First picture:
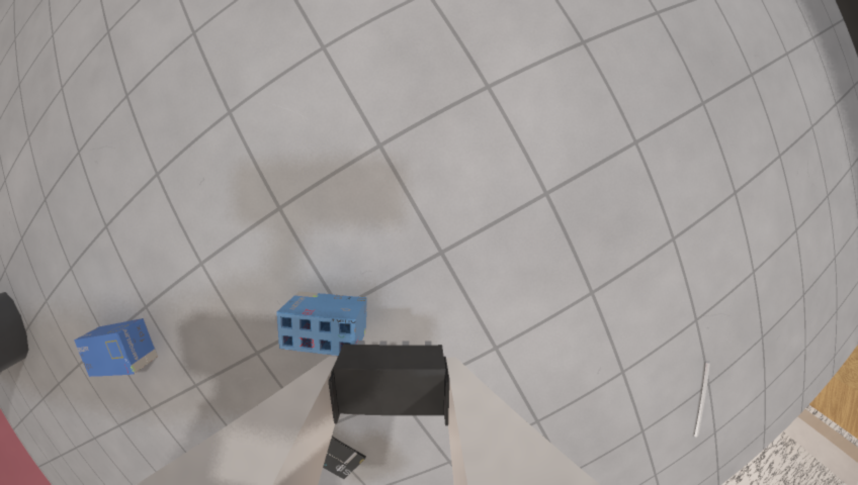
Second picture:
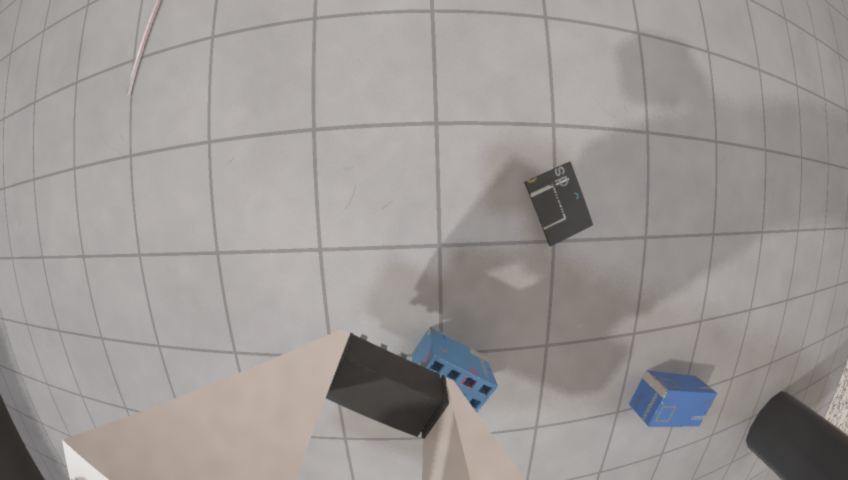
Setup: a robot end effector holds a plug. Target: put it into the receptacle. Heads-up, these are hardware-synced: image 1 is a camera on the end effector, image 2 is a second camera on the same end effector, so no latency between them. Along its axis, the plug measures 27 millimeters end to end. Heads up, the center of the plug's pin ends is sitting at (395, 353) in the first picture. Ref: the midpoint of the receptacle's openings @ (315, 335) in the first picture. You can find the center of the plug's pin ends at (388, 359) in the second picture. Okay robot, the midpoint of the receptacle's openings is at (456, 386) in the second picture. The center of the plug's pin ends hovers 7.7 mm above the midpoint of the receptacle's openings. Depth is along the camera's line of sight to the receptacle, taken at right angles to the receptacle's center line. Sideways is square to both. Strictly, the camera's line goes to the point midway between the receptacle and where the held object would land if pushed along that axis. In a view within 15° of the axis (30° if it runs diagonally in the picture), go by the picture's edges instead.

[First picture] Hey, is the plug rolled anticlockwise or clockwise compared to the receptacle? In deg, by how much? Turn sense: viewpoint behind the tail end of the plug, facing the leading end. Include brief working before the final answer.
Across its leading end, its midline runs from (359, 353) to (431, 353)
Matched to the receptacle, that would run from (359, 351) to (431, 355)
So it's rolled about 4° anticlockwise
Answer: Anticlockwise, 4 degrees
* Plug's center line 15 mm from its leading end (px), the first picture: (392, 373)
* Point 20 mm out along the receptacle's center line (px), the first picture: (299, 358)
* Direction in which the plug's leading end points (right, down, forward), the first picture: [-0.02, -0.17, 0.99]
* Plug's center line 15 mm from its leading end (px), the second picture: (385, 380)
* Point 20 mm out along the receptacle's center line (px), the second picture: (462, 414)
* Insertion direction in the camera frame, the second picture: [-0.04, -0.18, 0.98]
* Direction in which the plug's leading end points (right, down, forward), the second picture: [-0.02, -0.17, 0.99]
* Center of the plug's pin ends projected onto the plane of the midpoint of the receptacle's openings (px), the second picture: (389, 350)
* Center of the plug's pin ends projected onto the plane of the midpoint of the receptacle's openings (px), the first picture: (396, 344)
